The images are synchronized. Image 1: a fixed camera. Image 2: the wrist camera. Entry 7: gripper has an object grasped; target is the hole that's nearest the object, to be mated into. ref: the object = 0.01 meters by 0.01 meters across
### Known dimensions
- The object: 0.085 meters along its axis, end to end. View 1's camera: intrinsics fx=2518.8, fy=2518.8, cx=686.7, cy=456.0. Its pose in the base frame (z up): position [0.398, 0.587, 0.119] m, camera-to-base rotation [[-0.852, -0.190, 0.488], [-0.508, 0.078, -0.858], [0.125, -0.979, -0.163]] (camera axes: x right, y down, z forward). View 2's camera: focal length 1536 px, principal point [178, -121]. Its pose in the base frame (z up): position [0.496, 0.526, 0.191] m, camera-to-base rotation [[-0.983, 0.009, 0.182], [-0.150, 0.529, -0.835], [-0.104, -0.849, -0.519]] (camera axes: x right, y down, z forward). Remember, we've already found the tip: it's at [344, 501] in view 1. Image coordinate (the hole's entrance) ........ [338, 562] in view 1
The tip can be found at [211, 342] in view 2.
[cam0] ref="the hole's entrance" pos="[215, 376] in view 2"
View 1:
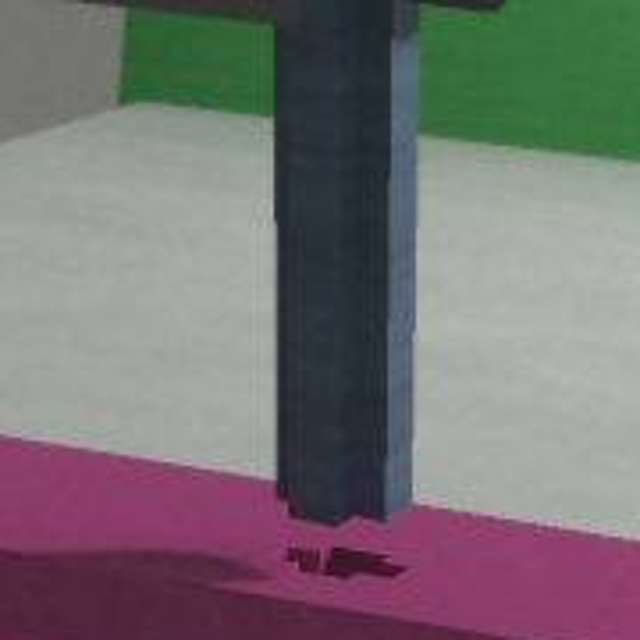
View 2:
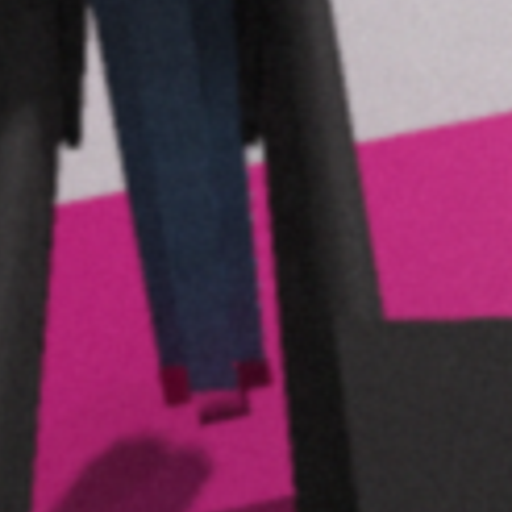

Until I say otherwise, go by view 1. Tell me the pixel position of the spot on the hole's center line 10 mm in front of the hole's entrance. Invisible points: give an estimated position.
[351, 440]
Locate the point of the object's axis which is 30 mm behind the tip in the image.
[346, 135]
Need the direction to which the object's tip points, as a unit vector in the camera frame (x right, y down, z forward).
[-0.06, 0.93, 0.36]
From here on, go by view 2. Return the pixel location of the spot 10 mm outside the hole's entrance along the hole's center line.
[205, 303]
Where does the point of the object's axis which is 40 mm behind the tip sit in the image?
[173, 74]
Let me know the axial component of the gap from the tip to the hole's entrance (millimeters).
5.0 mm
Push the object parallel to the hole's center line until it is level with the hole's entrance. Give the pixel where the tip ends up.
[216, 378]
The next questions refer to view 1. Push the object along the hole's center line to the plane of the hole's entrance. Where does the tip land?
[337, 562]
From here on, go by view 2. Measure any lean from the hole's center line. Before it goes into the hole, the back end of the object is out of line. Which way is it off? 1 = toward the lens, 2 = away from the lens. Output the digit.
1
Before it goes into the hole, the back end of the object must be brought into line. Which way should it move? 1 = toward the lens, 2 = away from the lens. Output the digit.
2
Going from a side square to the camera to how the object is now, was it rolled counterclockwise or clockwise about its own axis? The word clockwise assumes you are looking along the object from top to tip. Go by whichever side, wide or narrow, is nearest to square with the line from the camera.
clockwise
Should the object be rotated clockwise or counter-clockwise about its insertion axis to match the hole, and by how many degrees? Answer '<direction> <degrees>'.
counter-clockwise 10
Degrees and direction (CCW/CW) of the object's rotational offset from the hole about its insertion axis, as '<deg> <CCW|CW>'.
10 CW
